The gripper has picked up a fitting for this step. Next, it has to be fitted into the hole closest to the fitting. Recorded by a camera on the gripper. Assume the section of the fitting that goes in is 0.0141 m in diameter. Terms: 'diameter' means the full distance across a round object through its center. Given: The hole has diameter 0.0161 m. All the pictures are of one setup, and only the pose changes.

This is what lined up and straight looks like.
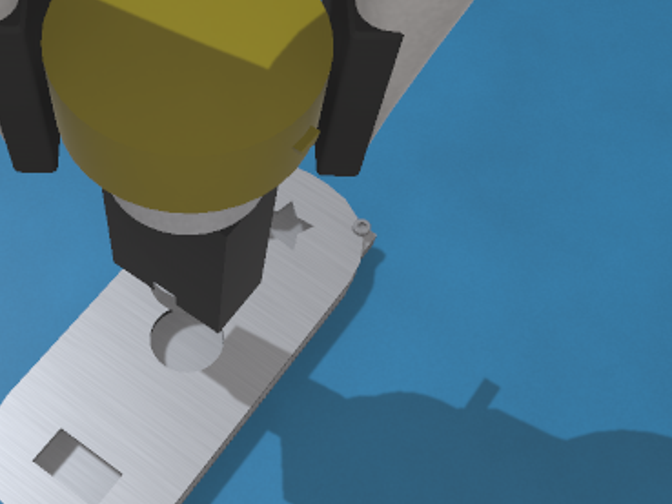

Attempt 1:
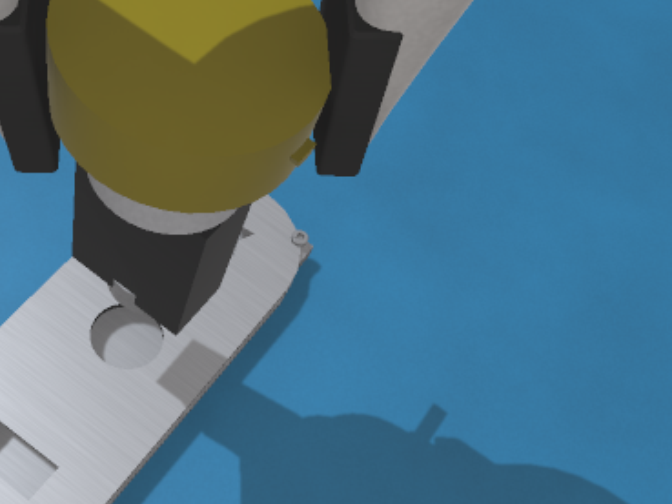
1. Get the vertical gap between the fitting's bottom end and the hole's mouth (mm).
24.7 mm

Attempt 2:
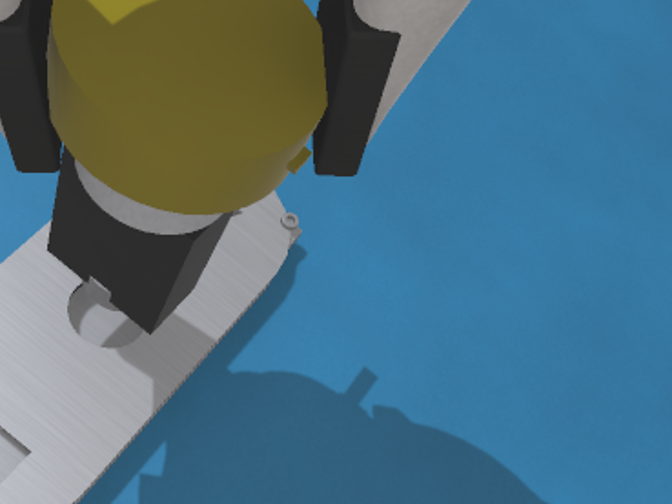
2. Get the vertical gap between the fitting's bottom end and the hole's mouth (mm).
10.8 mm

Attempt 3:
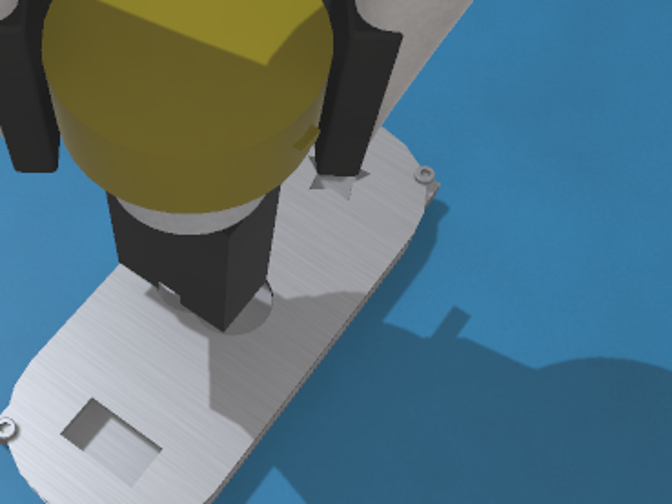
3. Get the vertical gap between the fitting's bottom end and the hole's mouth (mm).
2.1 mm

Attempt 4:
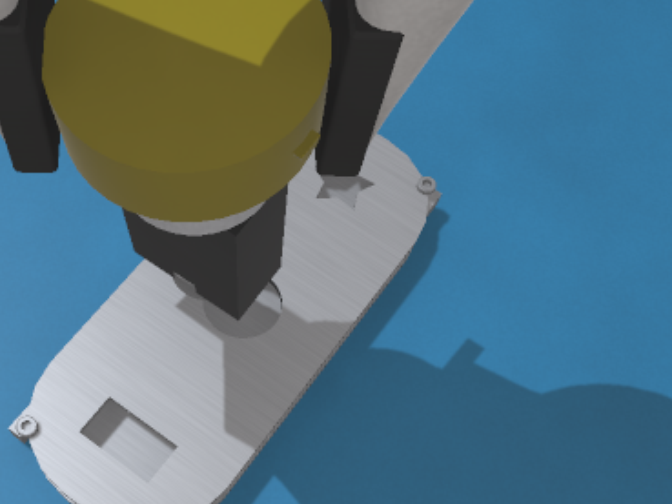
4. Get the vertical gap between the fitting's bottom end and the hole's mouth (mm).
8.4 mm

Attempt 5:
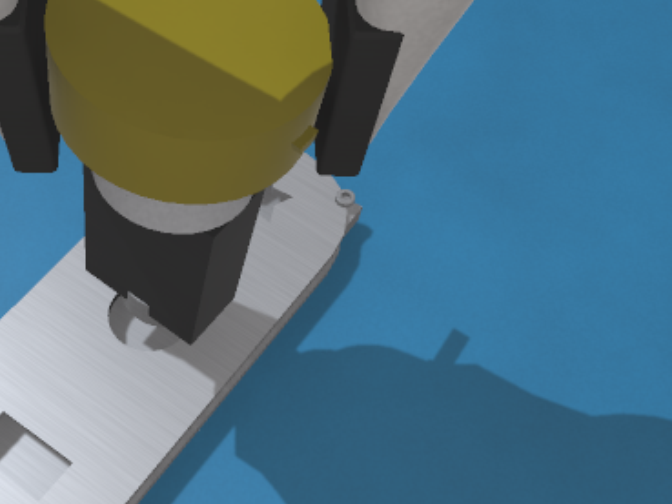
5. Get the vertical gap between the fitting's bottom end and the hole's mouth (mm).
4.2 mm
